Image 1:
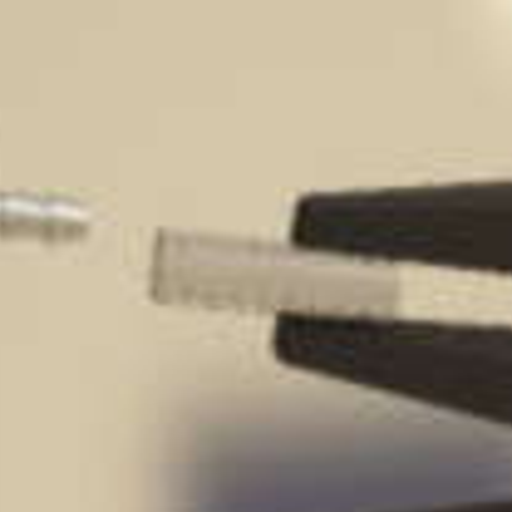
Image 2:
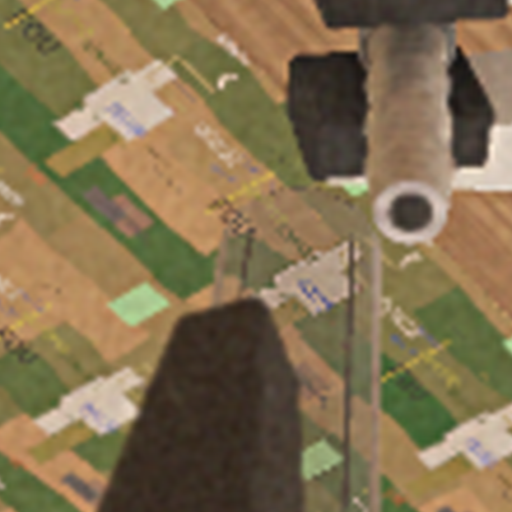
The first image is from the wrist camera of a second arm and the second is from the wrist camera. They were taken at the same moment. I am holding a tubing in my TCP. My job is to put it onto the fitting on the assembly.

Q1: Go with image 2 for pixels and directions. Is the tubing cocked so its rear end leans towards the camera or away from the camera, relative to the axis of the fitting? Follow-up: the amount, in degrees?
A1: 0 deg

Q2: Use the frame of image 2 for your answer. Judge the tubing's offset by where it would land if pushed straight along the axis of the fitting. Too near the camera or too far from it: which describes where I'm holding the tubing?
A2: Too near the camera.

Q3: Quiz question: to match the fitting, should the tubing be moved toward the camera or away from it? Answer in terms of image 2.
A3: Away from it
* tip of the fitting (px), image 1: [86, 223]
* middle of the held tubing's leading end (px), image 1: [155, 265]
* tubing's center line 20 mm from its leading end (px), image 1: [301, 280]
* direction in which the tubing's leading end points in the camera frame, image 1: [-0.96, -0.07, -0.28]
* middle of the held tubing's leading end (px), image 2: [299, 253]
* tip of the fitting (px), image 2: [410, 212]
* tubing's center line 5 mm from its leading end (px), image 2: [295, 308]
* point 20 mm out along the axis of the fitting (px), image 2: [415, 431]
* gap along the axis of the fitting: 10.1 mm
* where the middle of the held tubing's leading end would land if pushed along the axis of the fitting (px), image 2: [307, 156]
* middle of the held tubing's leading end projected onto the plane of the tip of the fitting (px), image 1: [78, 257]
